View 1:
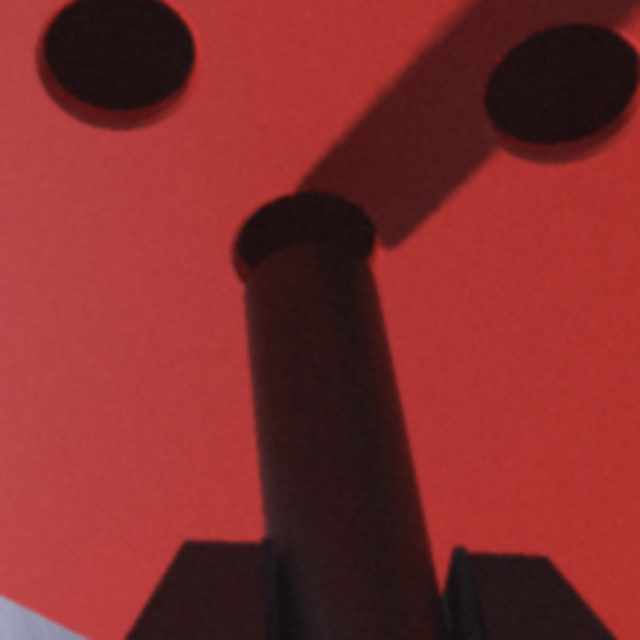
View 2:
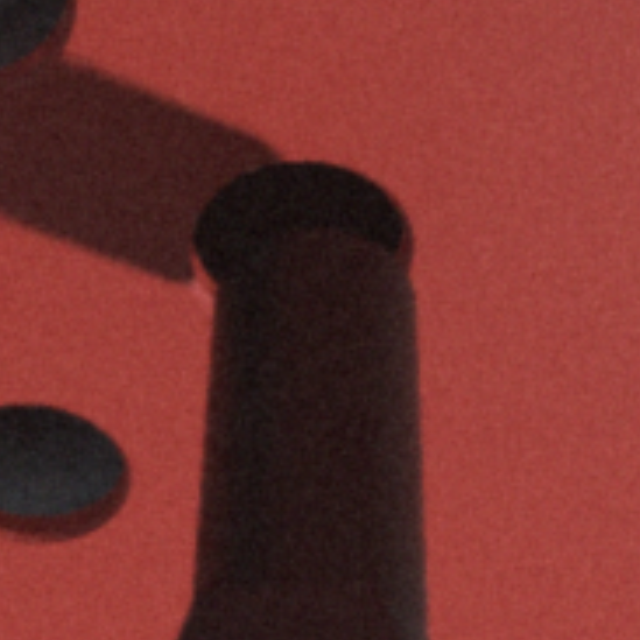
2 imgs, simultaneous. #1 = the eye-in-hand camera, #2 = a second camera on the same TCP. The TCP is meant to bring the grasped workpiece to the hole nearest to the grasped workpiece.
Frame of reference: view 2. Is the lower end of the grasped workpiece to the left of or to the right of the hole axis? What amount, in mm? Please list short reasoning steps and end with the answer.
Leading end at (314, 310), hole at (298, 254)
Gap along the axis ≈ 4.7 mm
Pushed straight in, it lands at (311, 251)
Its miss has a component of 13.9 px to the right
Scale that way ≈ 18.71 px/mm
Offset = 13.9 / 18.71 = 0.7 mm
Final answer: 0.7 mm right
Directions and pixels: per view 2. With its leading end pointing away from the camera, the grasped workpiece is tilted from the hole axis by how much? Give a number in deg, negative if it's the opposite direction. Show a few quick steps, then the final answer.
If it were straight, the grasped workpiece would be seen about 41° from end-on
It's seen about 40° from end-on
Its tail end leans 41 - 40 = 1° nearer to the camera, so its leading end points further from the camera
Final answer: +1
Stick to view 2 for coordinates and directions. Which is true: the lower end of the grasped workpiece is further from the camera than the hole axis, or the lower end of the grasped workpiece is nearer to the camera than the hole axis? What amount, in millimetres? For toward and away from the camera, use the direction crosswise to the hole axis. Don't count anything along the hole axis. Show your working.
View 2: leading end at (314, 310), hole at (298, 254)
View 1: leading end at (310, 296), hole at (307, 251)
Let g be the gap along the axis, d the offset away from view 2's camera, and s the offset to the right in view 2
s ≈ 0.7 mm
In view 2 it looks 2.9 mm out along the axis: 0.64 g + 0.77 d = 2.9
In view 1 it looks -0.1 mm across the axis (right is positive): -0.98 d - 0.18 s = -0.1
Solving: g = 4.6 mm, d = 0.0 mm
Final answer: 0.0 mm
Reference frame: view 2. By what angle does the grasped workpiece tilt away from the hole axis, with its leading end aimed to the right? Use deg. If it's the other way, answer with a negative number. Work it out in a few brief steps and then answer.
Leading end at (314, 310)
10 mm back along its center line: (312, 443)
If it were straight, that would be at (321, 448)
The difference has a component of 9.1 px to the left
At about 20.66 px/mm, that's 9.1 / 20.66 = 0.4 mm
Its tail end leans asin(0.4 / 10) = 2° that way, so its leading end points to the right
Final answer: +2
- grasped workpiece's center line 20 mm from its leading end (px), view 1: (336, 476)
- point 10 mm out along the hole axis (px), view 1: (314, 334)
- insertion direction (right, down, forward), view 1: [0.06, -0.66, 0.75]
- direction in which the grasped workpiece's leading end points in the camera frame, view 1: [0.03, -0.63, 0.78]
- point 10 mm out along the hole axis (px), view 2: (303, 383)
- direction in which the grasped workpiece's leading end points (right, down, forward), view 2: [0.07, -0.76, 0.64]
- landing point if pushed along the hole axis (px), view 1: (307, 258)
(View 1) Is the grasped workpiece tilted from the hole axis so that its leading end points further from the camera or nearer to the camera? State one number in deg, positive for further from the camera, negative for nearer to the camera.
+2
